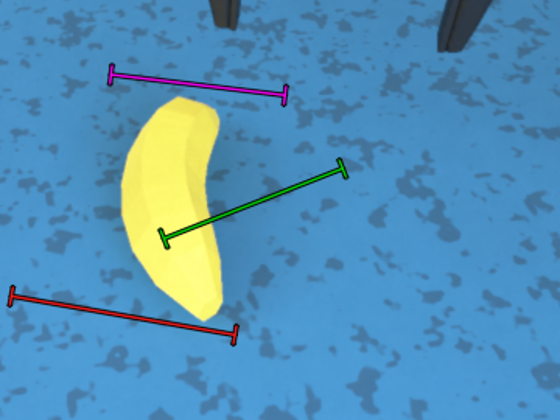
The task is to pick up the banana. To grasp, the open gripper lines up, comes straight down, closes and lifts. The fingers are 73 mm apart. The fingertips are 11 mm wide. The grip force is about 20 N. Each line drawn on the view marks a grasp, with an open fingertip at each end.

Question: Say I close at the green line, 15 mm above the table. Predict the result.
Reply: A finger hits the banana on the way in.
